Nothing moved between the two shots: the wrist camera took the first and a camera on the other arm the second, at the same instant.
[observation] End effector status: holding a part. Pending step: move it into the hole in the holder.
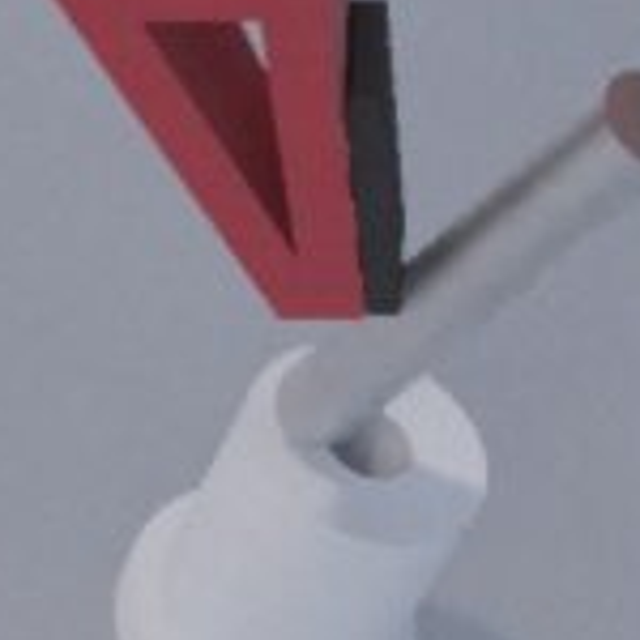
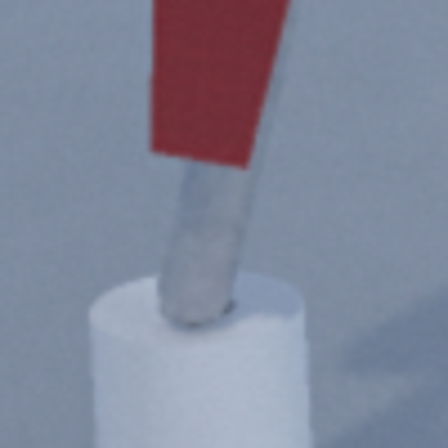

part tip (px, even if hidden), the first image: x=299, y=418
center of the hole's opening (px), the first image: x=368, y=442
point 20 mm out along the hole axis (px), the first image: x=498, y=217
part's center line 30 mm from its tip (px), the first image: x=558, y=197
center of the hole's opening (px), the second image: x=196, y=306
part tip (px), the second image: x=185, y=323
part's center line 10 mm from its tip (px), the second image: x=218, y=188
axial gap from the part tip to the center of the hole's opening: 0.4 mm
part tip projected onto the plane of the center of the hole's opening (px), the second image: x=186, y=328
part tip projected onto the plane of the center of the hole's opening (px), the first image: x=297, y=422
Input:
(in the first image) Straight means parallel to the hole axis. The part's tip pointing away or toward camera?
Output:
away
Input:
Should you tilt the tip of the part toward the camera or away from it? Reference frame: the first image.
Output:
toward
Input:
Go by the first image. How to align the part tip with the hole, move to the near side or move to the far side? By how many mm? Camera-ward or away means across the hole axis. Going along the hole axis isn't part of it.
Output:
far side, 1.5 mm
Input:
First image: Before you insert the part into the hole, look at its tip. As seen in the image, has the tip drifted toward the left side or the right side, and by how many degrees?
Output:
The left side, 12.2 degrees
